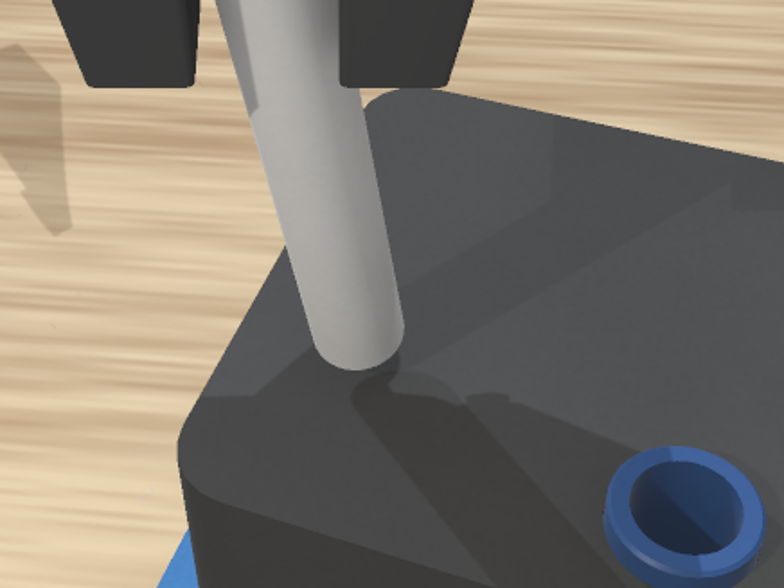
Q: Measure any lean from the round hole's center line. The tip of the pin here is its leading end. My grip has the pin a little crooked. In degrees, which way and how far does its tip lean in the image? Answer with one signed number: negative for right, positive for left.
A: -4°
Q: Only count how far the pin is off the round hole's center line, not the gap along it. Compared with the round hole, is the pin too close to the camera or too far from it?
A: Too far
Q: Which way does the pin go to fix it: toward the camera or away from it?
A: Toward the camera, 17.2 mm.
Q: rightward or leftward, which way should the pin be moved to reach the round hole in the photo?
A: rightward
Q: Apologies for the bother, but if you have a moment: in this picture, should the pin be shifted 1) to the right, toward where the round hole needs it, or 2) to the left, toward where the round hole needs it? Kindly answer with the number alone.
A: 1
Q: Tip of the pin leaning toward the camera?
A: No
